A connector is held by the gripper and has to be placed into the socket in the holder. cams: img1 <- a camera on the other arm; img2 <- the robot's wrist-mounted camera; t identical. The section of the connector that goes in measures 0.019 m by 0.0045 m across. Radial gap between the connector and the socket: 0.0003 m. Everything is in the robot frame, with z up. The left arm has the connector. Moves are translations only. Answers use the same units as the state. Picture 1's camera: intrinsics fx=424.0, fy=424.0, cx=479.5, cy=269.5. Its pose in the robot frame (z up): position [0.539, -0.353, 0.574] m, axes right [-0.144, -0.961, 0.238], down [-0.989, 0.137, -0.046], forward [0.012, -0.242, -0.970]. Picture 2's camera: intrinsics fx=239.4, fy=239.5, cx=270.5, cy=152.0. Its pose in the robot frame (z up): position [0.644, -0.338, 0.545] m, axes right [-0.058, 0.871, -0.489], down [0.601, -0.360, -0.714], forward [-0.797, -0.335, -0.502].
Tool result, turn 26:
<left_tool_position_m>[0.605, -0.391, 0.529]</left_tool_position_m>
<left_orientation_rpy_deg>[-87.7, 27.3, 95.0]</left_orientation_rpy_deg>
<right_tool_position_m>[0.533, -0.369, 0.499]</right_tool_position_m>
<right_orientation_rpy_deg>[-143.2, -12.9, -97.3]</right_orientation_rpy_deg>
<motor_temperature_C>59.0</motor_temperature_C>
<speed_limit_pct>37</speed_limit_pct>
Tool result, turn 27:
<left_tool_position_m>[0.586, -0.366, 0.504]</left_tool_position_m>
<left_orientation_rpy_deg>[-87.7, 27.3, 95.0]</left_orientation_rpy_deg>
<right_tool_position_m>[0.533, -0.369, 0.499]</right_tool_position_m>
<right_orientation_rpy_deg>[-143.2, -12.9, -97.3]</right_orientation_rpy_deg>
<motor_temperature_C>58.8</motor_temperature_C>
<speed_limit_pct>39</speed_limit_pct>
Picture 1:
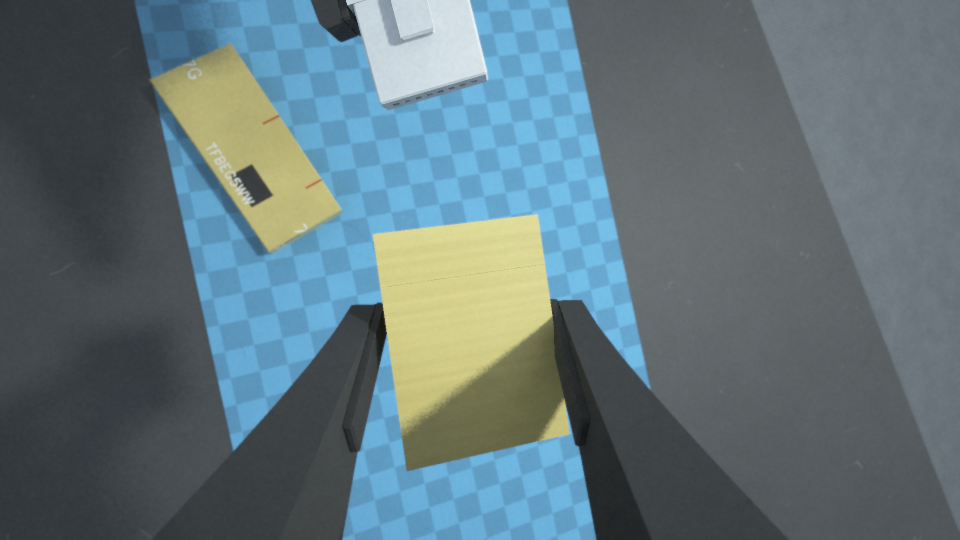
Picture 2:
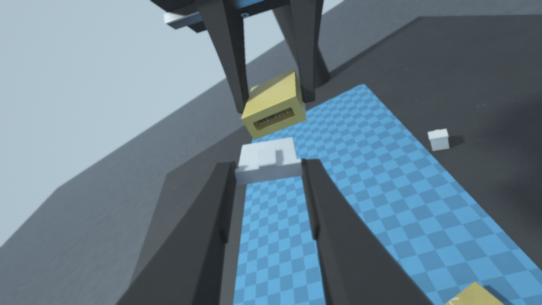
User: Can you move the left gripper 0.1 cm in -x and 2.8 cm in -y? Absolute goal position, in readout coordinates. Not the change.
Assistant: [0.585, -0.394, 0.504]
